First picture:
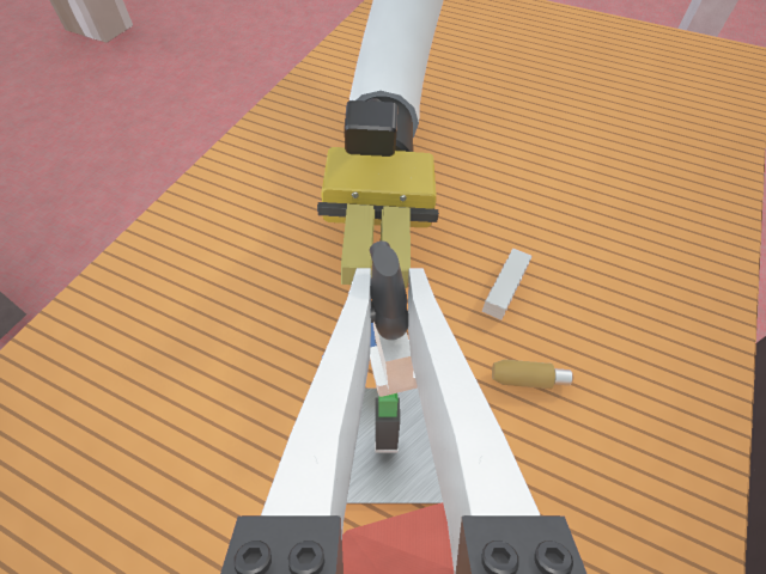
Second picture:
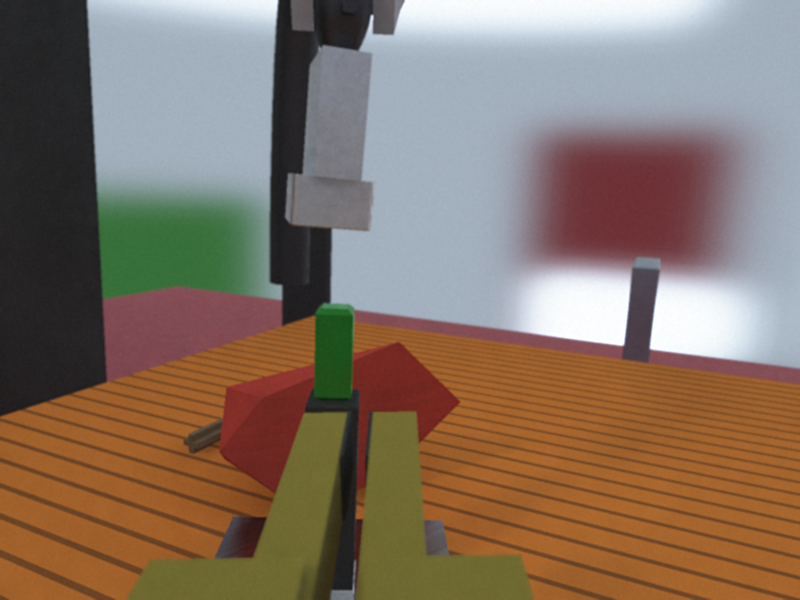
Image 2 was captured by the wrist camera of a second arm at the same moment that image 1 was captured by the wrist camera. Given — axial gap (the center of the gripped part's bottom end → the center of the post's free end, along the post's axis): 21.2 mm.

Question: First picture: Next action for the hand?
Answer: Swing the gripped part's upper end 3° right, pivoting on its lower end. Twist it 13° clockwise, as seen from its upper end. Shift the gripped part 2.8 mm left. Then slide it straight on.
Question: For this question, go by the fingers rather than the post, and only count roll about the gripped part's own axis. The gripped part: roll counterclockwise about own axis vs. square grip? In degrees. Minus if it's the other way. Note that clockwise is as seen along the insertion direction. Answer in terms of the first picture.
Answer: 13
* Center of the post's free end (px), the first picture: (388, 391)
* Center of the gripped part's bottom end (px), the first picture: (394, 373)
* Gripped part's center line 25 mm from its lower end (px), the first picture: (392, 347)
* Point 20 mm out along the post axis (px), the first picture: (388, 374)
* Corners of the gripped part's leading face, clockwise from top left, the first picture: (369, 359), (409, 350), (420, 387), (379, 397)
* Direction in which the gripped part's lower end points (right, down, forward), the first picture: [0.06, 0.58, 0.81]
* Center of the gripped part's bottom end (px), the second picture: (326, 224)
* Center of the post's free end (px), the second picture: (335, 306)
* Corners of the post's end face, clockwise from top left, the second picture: (323, 303), (349, 304), (348, 309), (321, 308)
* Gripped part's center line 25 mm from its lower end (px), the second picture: (333, 123)
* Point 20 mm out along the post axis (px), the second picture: (337, 229)
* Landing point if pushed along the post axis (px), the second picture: (324, 305)
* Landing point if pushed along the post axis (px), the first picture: (393, 391)
